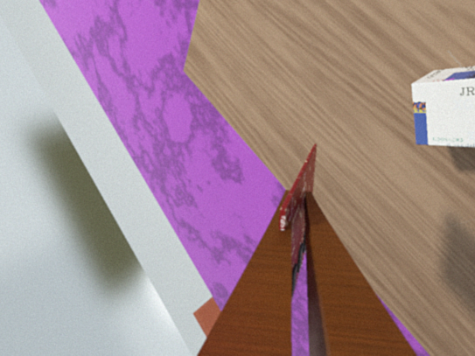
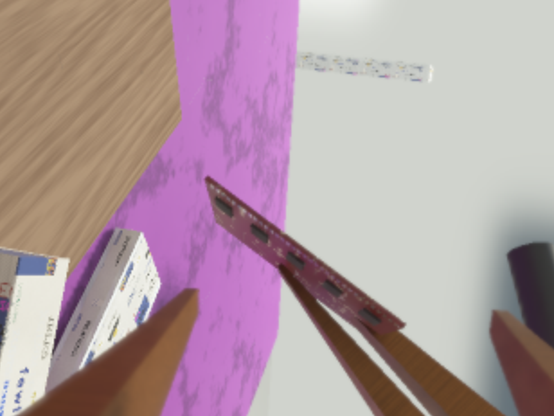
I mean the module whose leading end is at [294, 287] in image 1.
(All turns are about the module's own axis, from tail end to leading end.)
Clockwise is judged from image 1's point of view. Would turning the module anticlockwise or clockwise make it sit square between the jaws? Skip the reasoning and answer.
Anticlockwise
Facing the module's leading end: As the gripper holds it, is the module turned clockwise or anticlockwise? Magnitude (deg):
11 degrees anticlockwise
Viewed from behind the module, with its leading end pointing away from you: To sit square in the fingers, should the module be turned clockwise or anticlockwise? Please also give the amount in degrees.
11 degrees anticlockwise
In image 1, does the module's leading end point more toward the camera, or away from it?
Away
